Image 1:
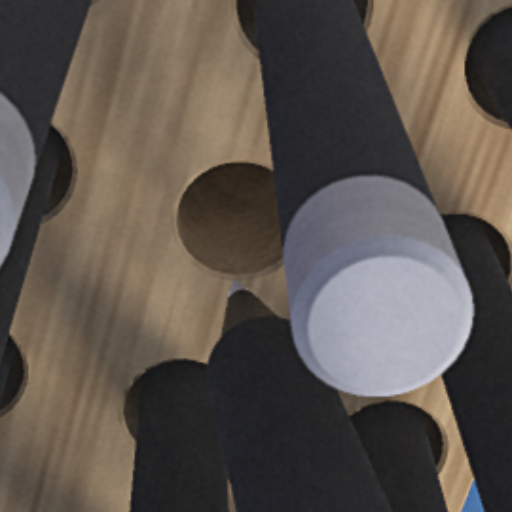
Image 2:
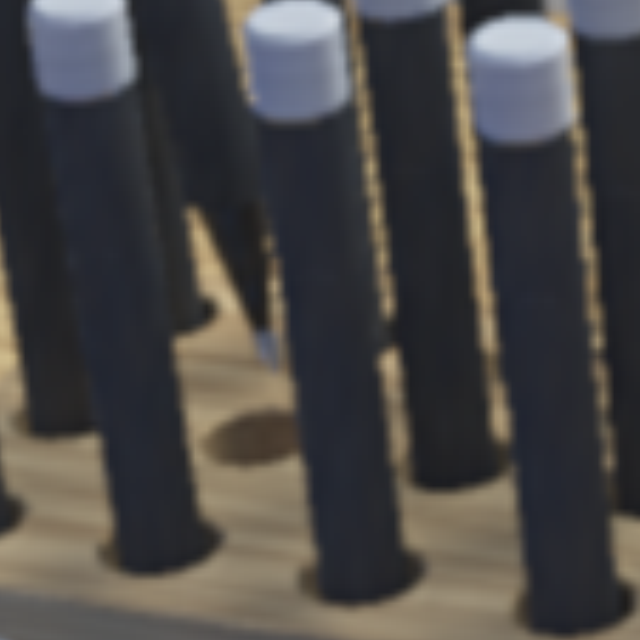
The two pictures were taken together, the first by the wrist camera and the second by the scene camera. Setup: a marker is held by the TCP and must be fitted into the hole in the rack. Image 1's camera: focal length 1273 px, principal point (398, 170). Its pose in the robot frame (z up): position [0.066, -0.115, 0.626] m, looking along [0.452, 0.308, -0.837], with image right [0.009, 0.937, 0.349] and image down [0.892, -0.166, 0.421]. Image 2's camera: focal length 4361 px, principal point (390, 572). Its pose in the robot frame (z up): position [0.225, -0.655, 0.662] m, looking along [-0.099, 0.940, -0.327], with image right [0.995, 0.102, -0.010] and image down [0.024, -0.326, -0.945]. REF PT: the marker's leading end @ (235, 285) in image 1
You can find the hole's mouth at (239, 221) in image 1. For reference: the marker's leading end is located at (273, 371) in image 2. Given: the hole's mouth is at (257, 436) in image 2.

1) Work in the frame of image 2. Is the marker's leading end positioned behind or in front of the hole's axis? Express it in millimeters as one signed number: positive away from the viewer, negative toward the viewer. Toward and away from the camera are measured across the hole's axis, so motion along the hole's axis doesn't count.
-1.6

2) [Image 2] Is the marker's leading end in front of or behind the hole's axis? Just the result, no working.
In front

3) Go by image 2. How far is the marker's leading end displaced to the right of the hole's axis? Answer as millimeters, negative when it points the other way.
3.5

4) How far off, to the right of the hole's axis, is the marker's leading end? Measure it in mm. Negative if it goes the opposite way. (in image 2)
3.5

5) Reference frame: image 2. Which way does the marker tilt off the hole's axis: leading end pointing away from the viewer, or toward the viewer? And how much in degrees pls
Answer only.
7 degrees toward

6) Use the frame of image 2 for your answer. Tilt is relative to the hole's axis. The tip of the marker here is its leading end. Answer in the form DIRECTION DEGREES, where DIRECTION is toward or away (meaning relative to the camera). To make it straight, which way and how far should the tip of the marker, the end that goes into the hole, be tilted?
away 7

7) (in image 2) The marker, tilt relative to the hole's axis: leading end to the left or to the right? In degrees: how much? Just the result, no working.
6 degrees right

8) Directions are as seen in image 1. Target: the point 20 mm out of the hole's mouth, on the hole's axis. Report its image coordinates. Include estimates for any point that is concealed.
(243, 293)

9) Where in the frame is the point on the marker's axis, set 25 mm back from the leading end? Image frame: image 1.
(262, 365)

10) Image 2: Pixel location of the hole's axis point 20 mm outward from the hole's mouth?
(239, 309)

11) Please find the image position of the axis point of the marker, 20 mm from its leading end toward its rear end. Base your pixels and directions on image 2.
(239, 237)

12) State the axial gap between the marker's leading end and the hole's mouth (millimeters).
10.6

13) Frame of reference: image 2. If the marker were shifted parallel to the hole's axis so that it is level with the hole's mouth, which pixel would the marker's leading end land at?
(283, 438)

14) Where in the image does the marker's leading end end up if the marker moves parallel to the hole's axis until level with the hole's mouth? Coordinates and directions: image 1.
(234, 247)

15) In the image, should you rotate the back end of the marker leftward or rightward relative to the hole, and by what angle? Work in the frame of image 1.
Leftward, 6°

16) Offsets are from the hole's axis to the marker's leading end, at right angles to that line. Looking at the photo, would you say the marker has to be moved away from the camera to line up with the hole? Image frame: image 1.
No

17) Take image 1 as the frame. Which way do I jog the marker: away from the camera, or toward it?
toward
